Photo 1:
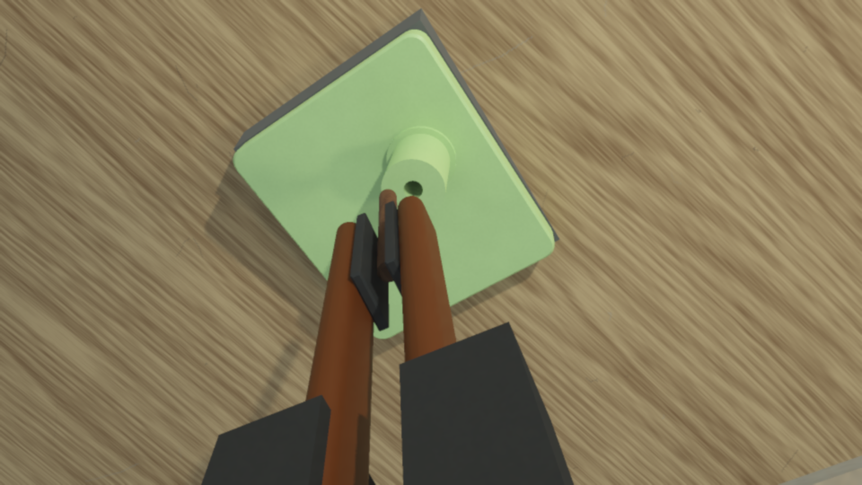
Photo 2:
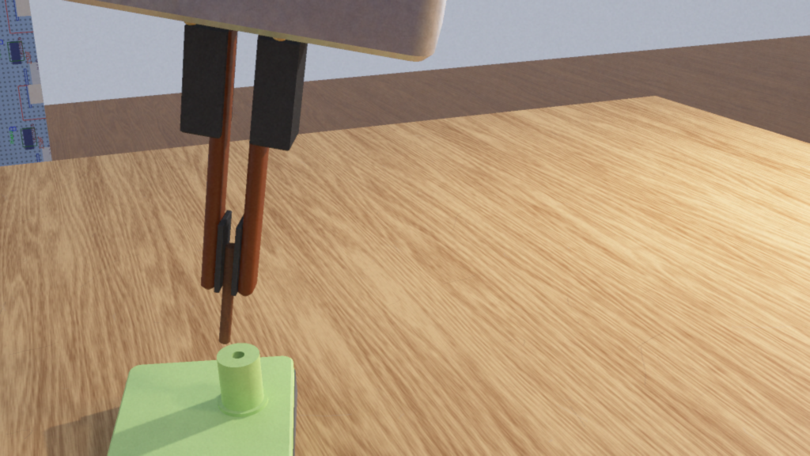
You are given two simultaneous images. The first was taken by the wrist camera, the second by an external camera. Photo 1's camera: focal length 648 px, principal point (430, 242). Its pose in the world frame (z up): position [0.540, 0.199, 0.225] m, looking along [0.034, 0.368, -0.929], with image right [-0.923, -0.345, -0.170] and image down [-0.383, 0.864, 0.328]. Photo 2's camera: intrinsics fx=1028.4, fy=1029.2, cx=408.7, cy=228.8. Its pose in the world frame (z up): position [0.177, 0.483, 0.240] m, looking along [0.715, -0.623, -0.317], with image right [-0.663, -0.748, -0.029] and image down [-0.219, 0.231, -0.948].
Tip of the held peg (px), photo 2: (224, 341)
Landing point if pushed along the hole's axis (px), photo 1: (390, 189)
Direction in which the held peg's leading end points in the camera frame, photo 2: [-0.14, 0.87, 0.47]
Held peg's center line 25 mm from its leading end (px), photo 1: (388, 228)
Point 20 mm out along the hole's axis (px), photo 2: (234, 318)
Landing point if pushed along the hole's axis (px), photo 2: (225, 351)

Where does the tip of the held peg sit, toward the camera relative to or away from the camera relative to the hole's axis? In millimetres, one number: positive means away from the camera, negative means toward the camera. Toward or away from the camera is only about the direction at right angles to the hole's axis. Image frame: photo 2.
+4.4

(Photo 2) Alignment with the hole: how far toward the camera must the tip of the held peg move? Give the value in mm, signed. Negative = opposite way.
+4.4
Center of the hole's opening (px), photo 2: (238, 354)
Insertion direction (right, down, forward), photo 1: [0.08, -0.45, 0.89]
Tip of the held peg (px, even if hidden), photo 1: (387, 196)
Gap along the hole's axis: 5.2 mm
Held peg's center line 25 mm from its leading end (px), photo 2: (227, 296)
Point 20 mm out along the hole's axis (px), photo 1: (405, 217)

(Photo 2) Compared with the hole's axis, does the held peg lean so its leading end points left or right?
Left

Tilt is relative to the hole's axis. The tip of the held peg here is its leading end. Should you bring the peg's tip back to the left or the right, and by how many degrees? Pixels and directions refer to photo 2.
The right, 9°

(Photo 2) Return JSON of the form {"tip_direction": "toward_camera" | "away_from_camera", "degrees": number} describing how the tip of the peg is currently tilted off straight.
{"tip_direction": "away_from_camera", "degrees": 3}

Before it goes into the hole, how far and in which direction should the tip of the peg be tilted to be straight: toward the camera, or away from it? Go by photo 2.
3° toward the camera
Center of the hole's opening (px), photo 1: (413, 189)

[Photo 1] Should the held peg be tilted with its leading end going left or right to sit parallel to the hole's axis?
Right

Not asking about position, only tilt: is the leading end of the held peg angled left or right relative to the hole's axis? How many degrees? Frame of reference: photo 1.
7 degrees left
